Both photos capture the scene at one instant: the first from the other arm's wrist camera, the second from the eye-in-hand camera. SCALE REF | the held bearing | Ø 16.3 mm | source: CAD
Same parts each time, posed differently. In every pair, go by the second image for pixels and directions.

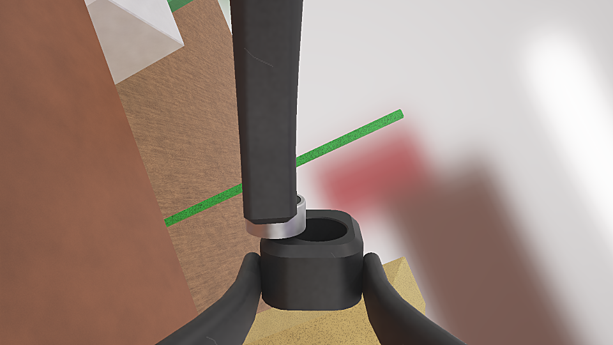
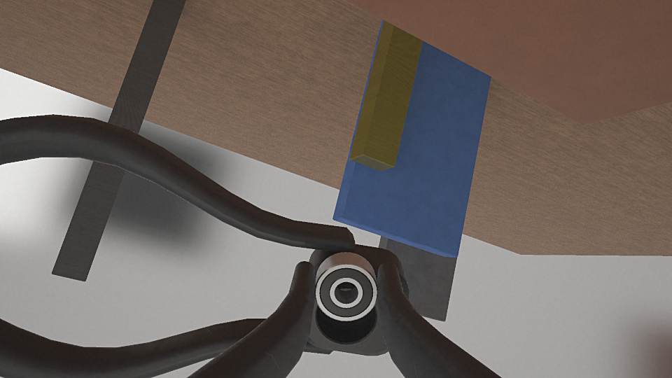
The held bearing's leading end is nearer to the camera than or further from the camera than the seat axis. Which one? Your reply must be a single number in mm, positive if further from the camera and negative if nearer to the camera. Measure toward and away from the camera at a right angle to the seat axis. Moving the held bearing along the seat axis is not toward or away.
-11.4
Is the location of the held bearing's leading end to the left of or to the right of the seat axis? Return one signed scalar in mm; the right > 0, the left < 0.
-0.2
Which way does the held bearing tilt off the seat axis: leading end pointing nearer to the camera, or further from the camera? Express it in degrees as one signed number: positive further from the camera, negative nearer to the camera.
-1
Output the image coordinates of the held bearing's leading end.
[345, 280]
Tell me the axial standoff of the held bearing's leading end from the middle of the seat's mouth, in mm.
1.2 mm

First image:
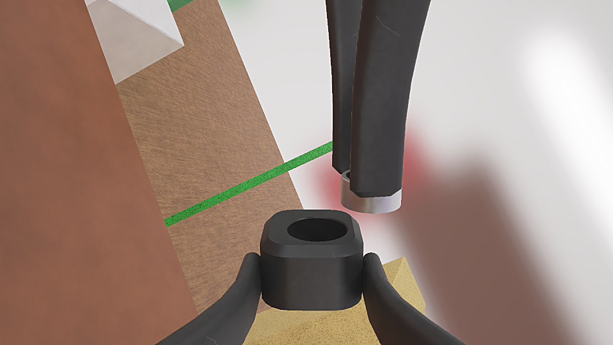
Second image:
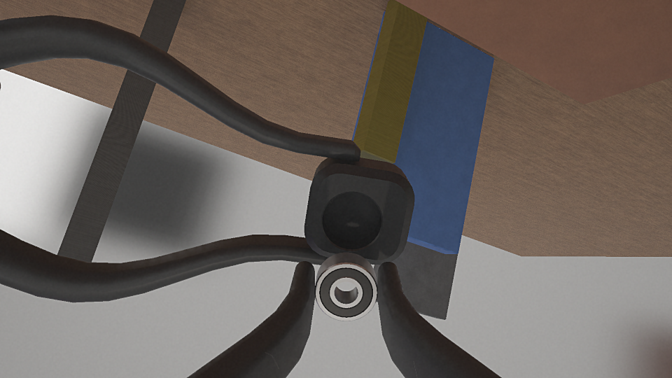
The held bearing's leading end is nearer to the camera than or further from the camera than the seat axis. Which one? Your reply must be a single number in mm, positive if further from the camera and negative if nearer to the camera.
14.5
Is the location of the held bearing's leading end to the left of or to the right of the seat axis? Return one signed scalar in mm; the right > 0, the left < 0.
-1.7
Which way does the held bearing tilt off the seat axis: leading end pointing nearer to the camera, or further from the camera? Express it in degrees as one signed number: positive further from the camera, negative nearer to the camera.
0
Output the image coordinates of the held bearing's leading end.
[346, 280]
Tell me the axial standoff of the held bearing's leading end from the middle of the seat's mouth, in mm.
7.2 mm

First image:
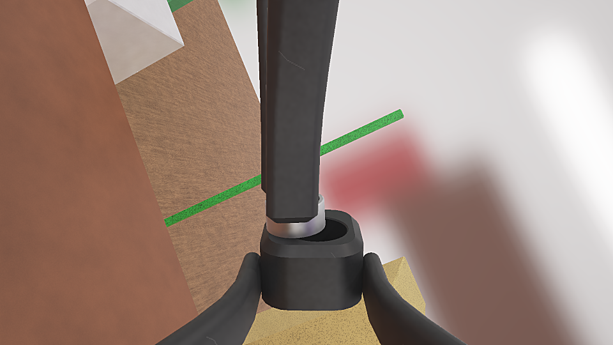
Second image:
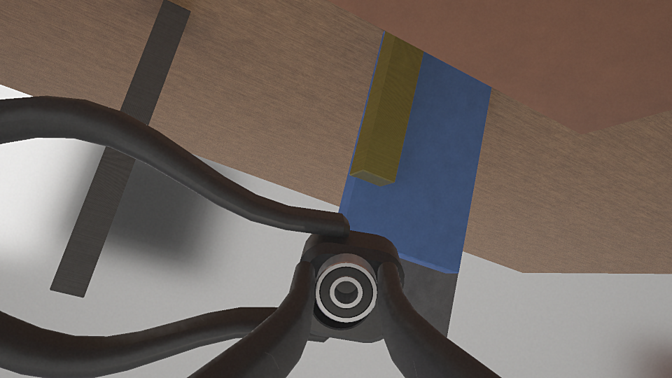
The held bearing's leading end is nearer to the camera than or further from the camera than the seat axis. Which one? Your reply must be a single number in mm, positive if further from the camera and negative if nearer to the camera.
-5.7
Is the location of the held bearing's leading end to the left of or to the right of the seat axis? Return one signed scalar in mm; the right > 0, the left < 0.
1.4
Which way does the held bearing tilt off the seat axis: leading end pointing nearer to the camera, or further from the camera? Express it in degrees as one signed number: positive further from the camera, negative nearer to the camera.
3
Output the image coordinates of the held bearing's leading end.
[346, 282]
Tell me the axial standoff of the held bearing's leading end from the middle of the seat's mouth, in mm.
0.5 mm

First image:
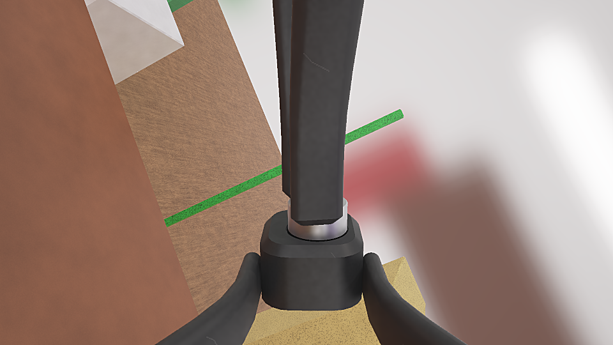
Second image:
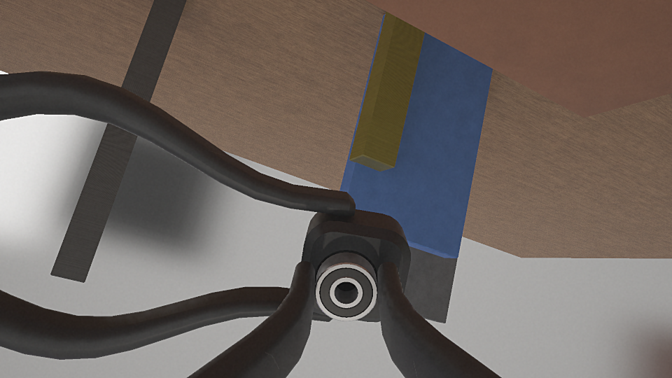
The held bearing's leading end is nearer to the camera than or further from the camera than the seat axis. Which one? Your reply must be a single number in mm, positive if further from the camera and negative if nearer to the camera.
0.1
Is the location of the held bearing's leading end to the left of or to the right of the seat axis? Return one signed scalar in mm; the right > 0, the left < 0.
0.0
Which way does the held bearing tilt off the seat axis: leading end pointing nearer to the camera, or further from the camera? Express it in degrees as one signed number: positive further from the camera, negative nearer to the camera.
0
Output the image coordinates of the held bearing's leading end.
[346, 280]
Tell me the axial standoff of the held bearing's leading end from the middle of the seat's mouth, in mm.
0.2 mm

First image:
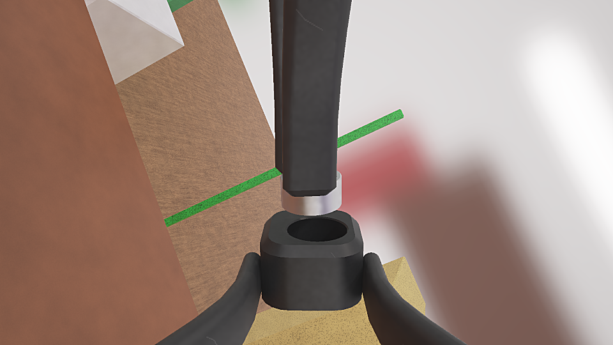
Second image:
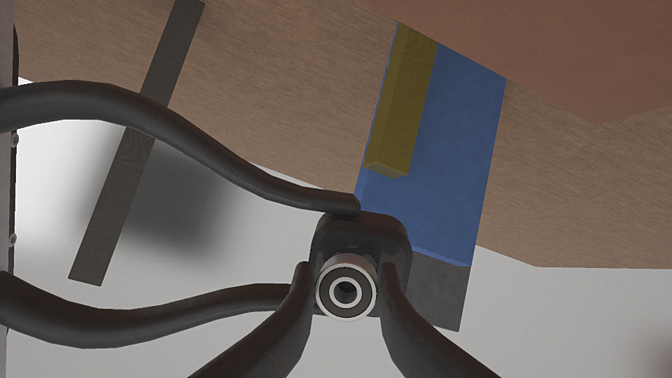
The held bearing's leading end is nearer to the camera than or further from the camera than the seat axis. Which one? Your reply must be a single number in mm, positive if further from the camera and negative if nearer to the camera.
-1.7
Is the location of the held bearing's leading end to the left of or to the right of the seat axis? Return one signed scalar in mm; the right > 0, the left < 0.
-0.8
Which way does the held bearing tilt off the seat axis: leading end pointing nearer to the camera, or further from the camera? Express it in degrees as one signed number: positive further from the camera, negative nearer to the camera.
2
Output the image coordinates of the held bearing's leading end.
[348, 281]
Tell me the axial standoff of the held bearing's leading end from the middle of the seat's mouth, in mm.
7.9 mm

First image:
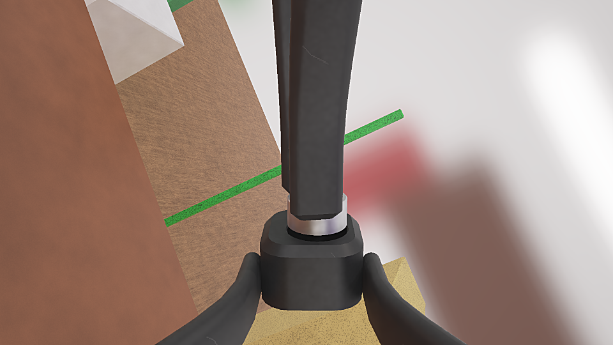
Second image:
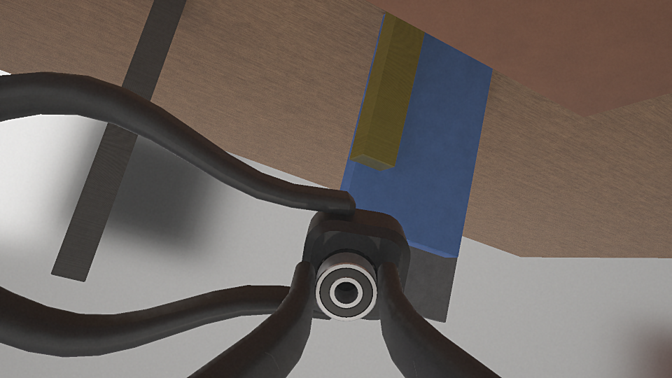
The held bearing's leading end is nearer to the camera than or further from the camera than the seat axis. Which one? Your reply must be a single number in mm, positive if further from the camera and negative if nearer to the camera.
0.0
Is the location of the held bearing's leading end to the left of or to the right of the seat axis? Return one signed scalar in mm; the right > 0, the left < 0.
-0.1
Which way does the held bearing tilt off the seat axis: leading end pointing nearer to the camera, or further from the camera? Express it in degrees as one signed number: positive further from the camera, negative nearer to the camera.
0
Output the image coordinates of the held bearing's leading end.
[346, 280]
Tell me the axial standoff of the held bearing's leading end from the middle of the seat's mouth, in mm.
1.6 mm
